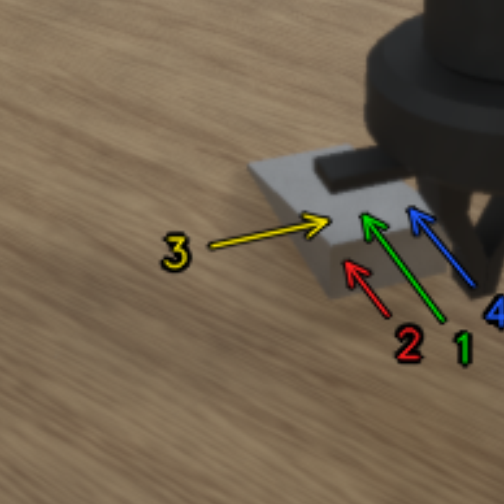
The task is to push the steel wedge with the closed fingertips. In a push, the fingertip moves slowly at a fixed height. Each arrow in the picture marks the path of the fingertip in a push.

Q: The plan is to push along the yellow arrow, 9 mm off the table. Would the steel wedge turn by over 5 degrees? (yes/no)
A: no

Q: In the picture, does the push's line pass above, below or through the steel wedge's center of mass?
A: Through it

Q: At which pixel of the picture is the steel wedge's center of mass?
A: (352, 216)

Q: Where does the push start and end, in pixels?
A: From (211, 246) to (326, 221)
